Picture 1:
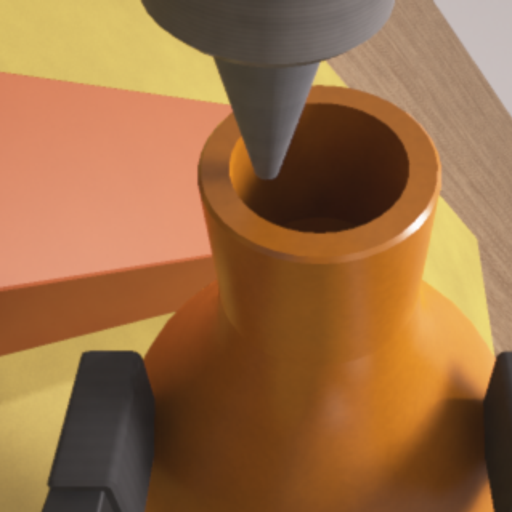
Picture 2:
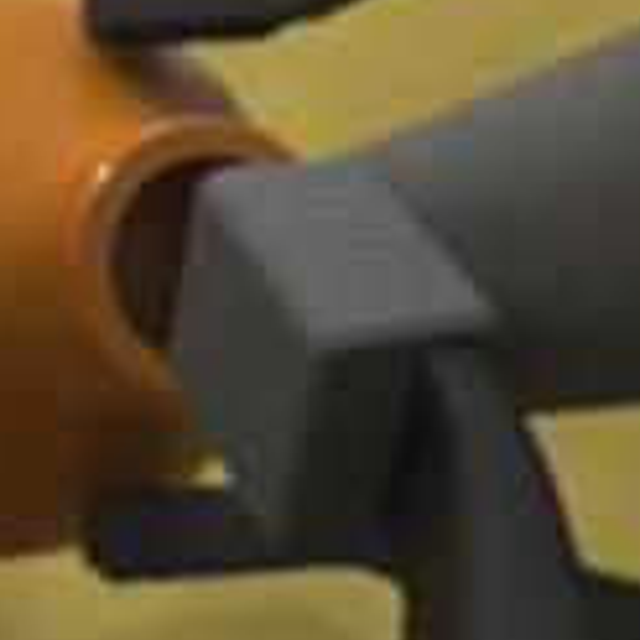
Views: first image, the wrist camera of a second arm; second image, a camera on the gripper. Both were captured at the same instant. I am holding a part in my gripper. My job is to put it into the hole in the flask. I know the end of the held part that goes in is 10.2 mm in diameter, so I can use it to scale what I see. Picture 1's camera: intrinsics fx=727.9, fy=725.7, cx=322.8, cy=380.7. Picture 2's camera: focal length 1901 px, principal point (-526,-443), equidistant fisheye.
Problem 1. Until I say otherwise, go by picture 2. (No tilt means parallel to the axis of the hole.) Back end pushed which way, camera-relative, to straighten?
Away from the camera.

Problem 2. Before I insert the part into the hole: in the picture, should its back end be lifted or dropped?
Dropped

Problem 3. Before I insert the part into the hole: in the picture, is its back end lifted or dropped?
Lifted

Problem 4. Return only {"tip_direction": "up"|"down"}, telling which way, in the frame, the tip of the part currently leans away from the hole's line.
{"tip_direction": "down"}

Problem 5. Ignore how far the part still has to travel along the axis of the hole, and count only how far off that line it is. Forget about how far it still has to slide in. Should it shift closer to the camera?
Yes

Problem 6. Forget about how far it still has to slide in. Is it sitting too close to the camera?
No

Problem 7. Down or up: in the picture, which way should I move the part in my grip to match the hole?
up

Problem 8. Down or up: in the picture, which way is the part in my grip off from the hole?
down

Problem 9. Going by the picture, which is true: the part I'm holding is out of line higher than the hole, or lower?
lower
